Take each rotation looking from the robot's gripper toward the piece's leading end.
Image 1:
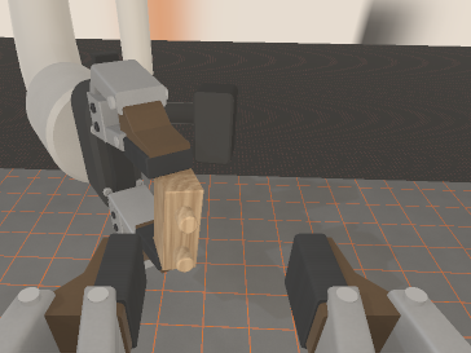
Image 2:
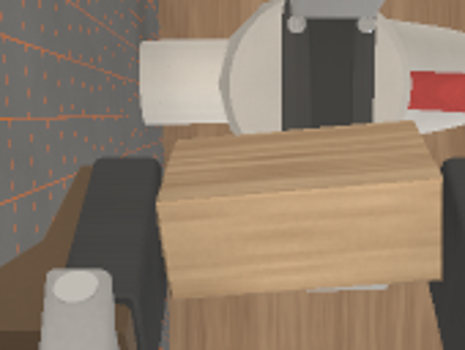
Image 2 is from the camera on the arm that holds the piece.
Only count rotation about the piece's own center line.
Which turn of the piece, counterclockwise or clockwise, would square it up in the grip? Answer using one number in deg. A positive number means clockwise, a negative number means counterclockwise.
6
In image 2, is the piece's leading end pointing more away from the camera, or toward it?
Away
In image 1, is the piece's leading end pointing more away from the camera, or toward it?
Toward
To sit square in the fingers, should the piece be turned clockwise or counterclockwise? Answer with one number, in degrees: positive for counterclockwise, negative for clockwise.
-6
